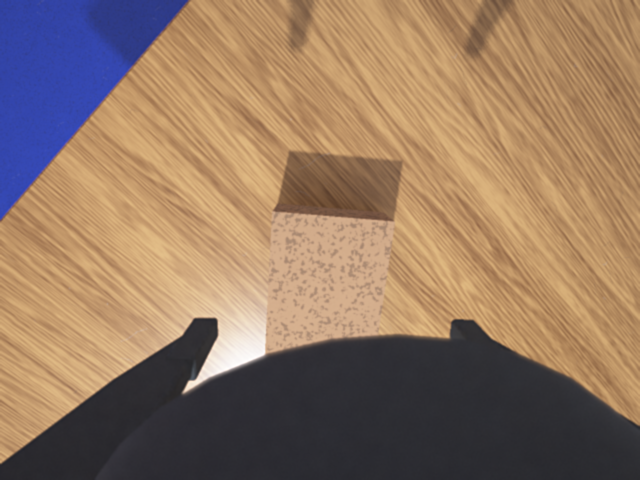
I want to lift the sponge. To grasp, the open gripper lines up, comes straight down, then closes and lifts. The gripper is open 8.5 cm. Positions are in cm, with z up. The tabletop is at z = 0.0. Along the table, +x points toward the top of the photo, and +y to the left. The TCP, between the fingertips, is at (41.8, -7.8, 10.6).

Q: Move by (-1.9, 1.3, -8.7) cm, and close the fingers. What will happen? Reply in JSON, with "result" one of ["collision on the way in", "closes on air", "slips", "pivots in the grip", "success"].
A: {"result": "collision on the way in"}

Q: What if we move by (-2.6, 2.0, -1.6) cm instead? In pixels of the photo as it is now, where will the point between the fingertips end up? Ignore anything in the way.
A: (284, 363)

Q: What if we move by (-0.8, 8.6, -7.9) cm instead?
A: (182, 274)

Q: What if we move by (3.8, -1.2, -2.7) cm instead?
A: (360, 212)

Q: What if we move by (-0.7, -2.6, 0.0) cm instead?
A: (404, 344)

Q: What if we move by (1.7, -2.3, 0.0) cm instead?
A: (400, 282)

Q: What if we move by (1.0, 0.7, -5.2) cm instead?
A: (315, 257)

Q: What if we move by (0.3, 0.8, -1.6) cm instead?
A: (314, 302)
